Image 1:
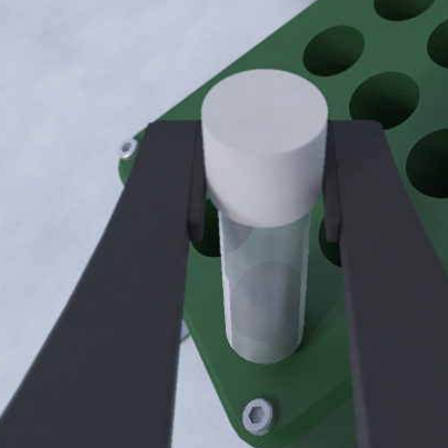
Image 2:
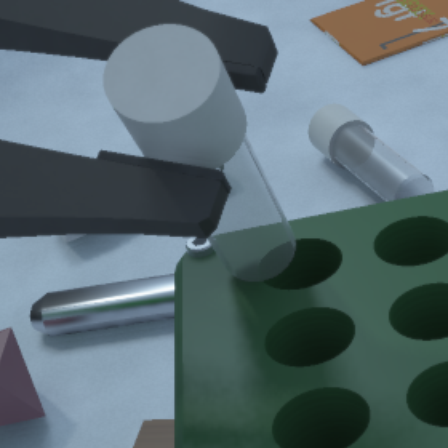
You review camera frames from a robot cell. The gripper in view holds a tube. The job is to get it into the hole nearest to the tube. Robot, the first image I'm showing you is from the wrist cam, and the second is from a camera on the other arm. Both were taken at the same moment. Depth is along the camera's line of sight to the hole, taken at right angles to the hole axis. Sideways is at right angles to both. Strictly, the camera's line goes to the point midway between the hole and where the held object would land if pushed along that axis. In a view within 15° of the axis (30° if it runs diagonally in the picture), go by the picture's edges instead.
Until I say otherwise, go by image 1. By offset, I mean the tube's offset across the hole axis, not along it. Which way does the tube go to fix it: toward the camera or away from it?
Away from the camera, 5.5 mm.

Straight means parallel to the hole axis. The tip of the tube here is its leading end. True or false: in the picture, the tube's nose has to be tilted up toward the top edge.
True

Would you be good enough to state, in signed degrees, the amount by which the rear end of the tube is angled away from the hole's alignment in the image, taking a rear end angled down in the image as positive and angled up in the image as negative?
-24°

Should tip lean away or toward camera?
toward

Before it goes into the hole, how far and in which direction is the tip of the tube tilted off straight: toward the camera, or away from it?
11° away from the camera

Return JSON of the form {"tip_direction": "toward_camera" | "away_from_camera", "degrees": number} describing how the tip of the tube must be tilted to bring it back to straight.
{"tip_direction": "toward_camera", "degrees": 11}

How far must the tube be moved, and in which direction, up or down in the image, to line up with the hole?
4.1 mm up
